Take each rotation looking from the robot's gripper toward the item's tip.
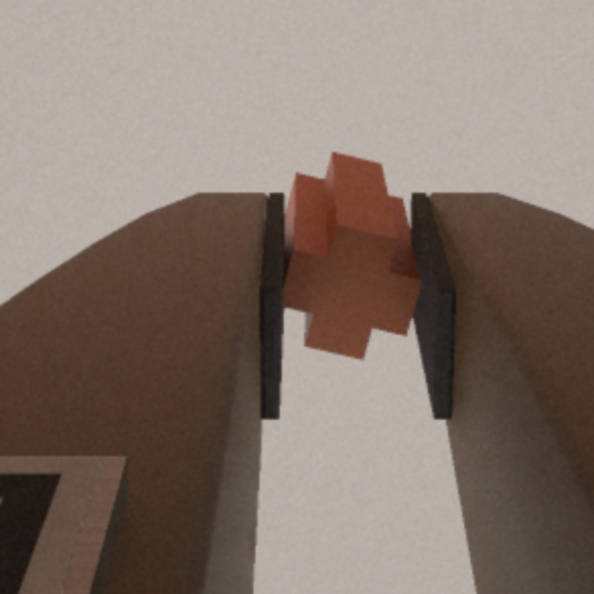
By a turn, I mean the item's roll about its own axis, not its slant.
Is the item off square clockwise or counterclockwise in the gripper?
Clockwise
